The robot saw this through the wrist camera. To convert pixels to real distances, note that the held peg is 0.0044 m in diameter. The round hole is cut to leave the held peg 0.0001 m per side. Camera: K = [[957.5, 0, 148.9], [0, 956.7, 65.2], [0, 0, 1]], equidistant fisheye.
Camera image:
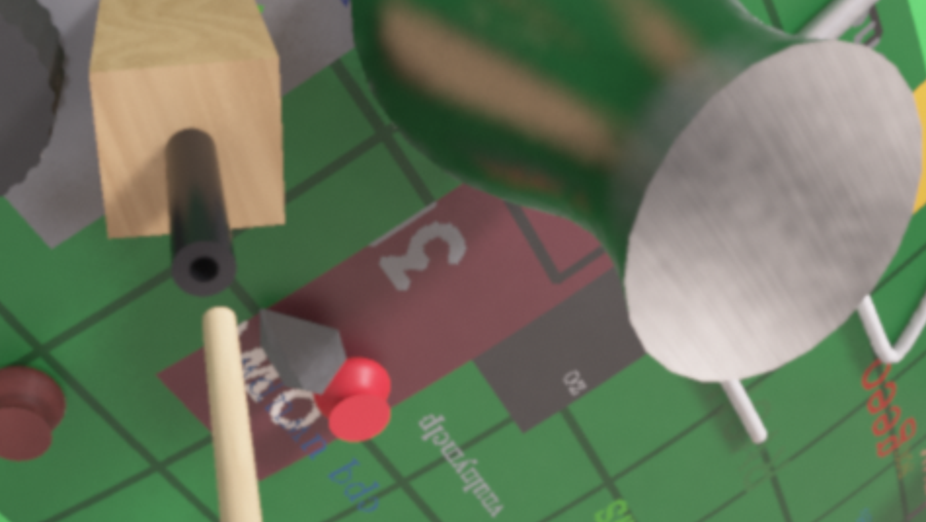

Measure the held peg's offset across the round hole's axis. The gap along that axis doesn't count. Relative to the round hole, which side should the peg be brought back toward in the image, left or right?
Left

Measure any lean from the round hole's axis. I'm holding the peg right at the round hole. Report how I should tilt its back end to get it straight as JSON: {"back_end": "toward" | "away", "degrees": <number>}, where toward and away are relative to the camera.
{"back_end": "toward", "degrees": 9}

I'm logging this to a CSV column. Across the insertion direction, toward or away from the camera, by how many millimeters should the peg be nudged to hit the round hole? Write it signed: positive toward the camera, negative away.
-3

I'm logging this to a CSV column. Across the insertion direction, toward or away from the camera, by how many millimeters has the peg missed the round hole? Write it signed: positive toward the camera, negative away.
3

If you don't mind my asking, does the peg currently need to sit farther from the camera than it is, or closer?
farther
